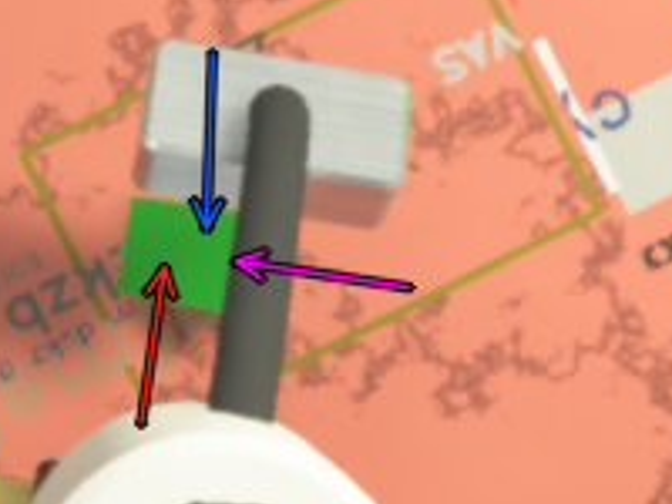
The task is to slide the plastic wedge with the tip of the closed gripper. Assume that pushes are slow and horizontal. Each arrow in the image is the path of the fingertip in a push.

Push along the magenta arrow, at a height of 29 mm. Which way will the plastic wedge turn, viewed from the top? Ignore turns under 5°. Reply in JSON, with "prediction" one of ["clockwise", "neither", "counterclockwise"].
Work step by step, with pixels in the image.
The push goes from (409, 287) to (236, 261).
In the image, it goes mostly left.
The center of mass is at (206, 256). Projected to the push's height, it's at (211, 258).
The push's line passes through the center of mass.
Pushing left, through the center of mass, slides it with almost no turn.
Answer: {"prediction": "neither"}
